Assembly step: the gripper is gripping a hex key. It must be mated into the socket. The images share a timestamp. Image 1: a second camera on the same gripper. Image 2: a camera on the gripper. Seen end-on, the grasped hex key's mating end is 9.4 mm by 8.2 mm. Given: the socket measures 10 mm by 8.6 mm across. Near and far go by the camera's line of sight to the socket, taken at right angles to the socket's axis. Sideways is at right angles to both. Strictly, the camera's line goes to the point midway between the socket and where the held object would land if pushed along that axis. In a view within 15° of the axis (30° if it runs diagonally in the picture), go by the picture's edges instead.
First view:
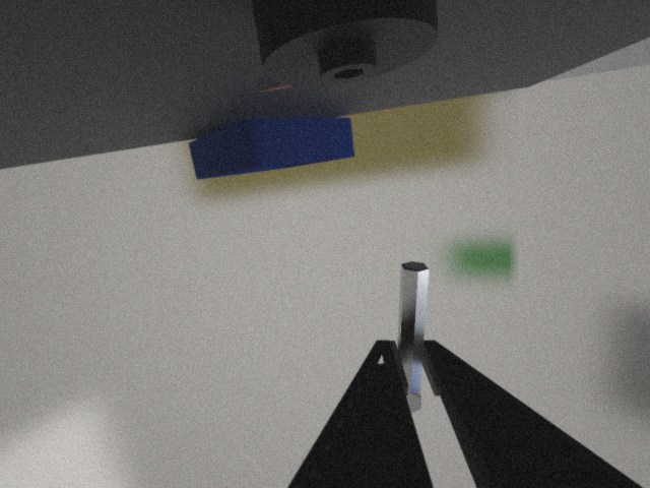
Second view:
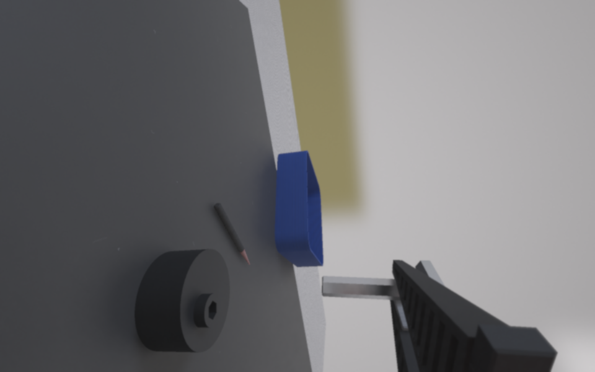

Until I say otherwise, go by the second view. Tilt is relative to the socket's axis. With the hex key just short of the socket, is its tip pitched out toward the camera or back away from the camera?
Out toward the camera

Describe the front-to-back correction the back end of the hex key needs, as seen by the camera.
Leaning toward the camera

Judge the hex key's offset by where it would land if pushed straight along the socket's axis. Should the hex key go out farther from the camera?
Yes

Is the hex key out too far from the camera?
No

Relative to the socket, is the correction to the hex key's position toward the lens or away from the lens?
Away from the lens

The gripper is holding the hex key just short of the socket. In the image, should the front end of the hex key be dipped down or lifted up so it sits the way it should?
down

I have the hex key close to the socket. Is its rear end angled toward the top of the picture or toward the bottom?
Bottom

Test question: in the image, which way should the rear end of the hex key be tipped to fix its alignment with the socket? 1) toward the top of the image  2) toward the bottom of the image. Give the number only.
1

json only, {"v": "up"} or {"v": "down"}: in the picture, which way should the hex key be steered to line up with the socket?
{"v": "down"}

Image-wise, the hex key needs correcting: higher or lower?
Lower
